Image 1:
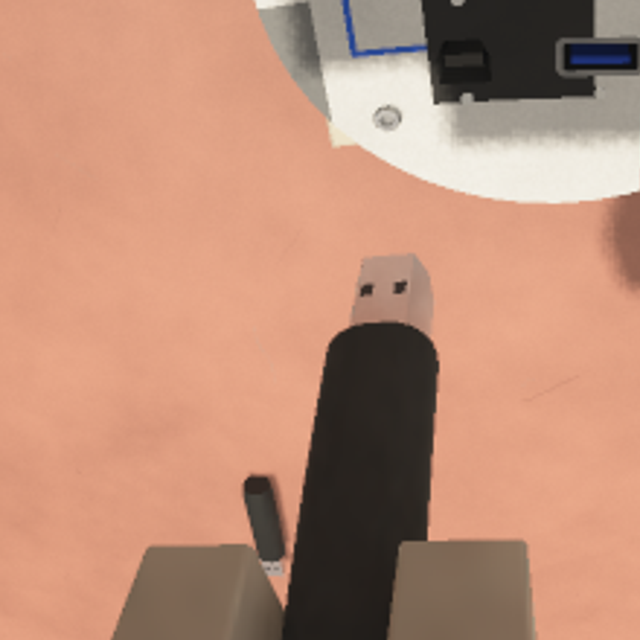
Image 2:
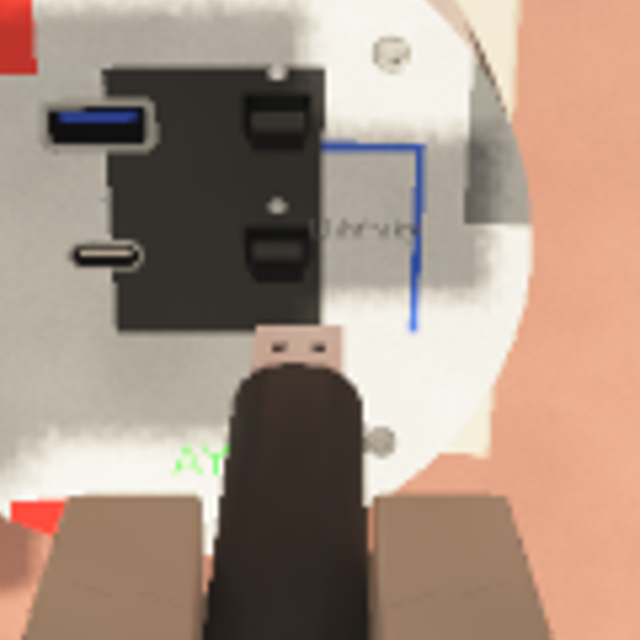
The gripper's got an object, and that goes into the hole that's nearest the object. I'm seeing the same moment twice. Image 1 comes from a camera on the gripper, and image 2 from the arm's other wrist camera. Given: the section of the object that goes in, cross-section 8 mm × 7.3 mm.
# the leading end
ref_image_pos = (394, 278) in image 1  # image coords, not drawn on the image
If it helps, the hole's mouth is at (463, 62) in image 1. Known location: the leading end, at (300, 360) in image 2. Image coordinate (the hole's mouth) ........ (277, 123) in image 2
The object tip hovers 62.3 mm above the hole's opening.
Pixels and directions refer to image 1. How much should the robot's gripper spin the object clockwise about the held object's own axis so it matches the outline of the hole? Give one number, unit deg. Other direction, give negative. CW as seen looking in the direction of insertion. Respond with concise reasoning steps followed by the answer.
Across its leading end, its midline runs from (359, 281) to (430, 276)
Matched to the hole, that would run from (359, 281) to (430, 276)
So it's rolled about 0°
So: 0
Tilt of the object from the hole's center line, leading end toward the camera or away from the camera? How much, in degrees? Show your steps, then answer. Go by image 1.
If it were straight, the object would be seen about 38° from end-on
It's seen about 42° from end-on
Its tail end leans 42 - 38 = 4° away from the camera, so its leading end points toward the camera
So: toward, 4 degrees
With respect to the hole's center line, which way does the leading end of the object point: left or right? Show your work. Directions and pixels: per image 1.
Leading end at (394, 278)
30 mm back along its center line: (366, 502)
If it were straight, that would be at (351, 487)
The difference has a component of 16.5 px right
At about 11.22 px/mm, that's 16.5 / 11.22 = 1.5 mm
Its tail end leans asin(1.5 / 30) = 3° that way, so its leading end points left
So: left
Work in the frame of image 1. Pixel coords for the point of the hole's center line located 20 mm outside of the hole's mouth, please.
(451, 113)
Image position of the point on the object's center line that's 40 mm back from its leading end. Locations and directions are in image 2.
(289, 587)
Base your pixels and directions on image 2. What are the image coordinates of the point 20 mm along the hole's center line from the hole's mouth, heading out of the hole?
(276, 182)
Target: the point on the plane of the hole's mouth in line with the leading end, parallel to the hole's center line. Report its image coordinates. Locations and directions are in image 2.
(296, 128)
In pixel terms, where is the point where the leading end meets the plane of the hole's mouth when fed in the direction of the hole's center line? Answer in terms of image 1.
(448, 59)
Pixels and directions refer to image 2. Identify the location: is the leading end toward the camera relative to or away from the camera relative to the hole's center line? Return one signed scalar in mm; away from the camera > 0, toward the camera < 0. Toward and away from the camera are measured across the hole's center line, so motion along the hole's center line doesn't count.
0.7
